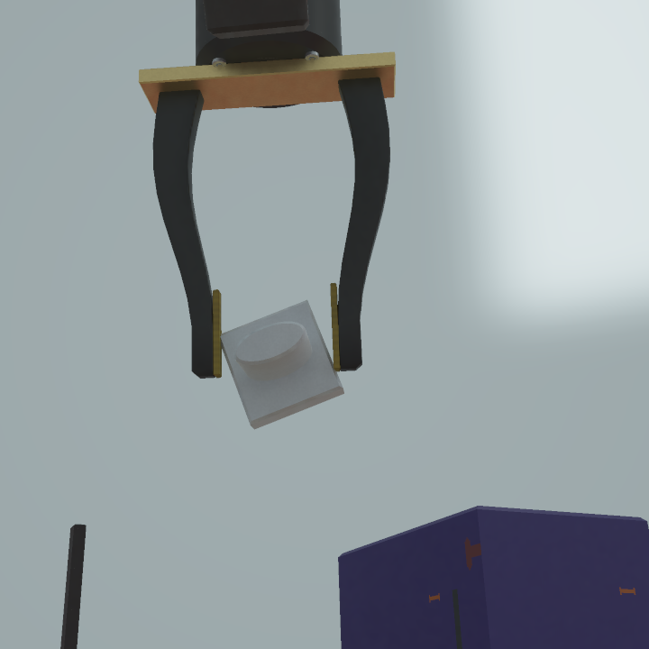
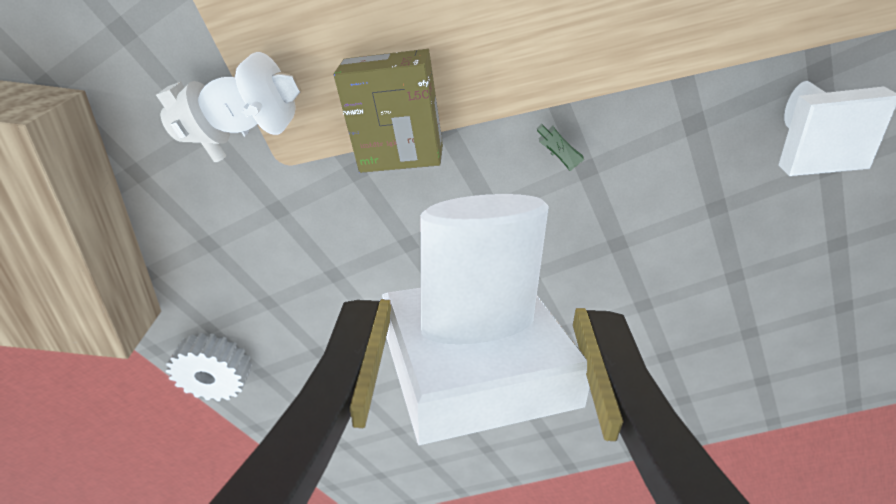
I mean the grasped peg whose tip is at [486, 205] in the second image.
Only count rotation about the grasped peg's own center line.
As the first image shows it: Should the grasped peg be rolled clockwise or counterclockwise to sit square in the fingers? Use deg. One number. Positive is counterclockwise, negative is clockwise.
-19
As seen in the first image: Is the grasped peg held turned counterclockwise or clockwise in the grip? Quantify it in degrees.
Counterclockwise, 19 degrees
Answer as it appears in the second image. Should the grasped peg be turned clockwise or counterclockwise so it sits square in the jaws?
Clockwise
